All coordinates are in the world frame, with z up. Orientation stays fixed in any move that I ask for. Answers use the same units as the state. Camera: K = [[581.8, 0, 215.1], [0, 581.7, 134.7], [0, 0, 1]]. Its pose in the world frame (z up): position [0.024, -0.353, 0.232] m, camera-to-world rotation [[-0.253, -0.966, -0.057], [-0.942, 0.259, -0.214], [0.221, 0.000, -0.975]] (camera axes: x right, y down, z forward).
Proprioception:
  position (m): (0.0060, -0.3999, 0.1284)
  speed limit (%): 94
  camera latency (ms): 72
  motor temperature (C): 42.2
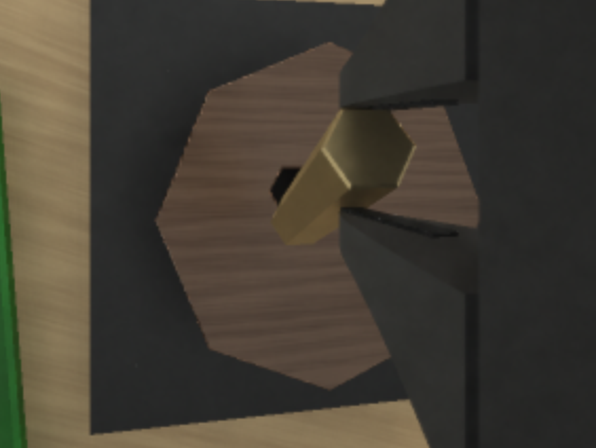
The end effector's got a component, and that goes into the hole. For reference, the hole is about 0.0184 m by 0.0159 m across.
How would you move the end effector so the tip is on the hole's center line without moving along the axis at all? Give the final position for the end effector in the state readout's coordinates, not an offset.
(0.0090, -0.4123, 0.1284)
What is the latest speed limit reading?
94%
